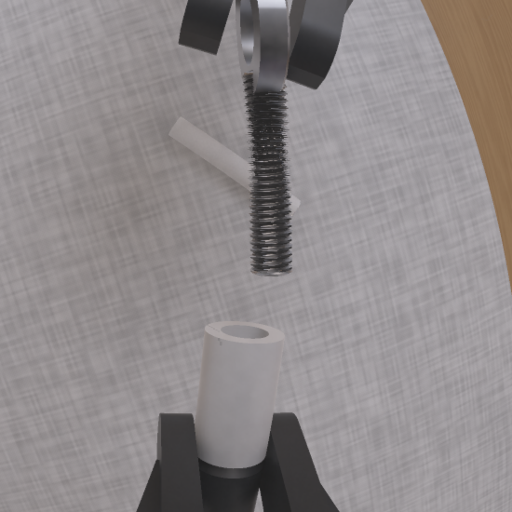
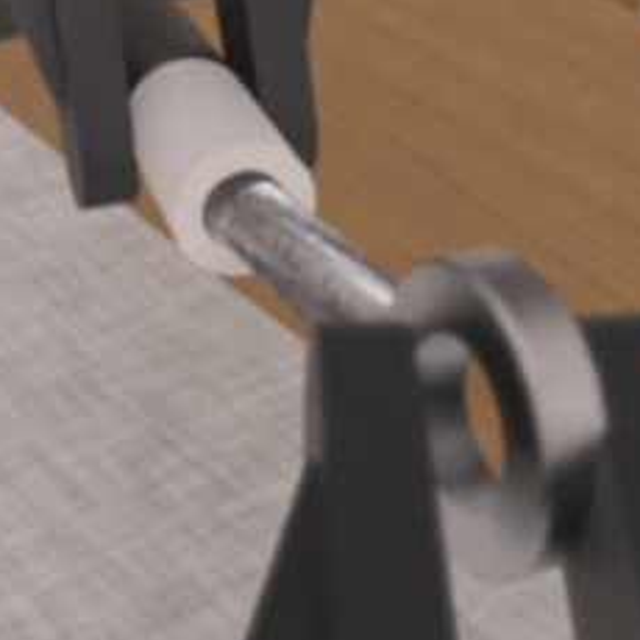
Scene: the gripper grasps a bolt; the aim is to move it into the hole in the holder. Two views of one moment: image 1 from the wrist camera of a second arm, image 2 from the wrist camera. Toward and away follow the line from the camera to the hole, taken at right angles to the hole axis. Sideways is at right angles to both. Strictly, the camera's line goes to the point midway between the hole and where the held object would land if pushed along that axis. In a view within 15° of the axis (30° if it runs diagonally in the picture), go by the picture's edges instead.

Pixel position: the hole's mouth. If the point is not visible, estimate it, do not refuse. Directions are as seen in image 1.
(244, 331)
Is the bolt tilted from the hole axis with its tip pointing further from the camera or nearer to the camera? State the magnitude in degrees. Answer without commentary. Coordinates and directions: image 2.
Further, 1 degree
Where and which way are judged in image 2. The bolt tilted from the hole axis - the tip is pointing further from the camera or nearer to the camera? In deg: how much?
Further, 1 degree
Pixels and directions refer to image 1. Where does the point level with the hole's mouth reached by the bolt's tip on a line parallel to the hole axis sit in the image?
(263, 340)
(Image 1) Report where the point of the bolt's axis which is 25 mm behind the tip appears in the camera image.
(261, 48)
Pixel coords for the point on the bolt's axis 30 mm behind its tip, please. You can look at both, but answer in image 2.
(513, 442)
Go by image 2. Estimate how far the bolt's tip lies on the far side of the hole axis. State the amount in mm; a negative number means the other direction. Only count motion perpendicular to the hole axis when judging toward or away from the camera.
-4.0
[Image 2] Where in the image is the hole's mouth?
(244, 210)
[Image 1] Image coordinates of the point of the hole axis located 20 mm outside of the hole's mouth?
(258, 167)
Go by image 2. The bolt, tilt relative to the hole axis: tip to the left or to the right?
Left
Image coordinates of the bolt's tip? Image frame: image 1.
(271, 271)
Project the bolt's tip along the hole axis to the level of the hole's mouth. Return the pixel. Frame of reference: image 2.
(221, 164)
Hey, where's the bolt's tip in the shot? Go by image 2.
(255, 217)
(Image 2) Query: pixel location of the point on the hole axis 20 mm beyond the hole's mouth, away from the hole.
(340, 362)
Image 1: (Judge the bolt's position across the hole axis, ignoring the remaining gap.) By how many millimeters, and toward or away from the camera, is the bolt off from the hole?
3.3 mm toward the camera.
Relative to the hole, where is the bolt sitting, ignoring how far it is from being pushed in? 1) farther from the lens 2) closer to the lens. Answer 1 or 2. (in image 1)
2
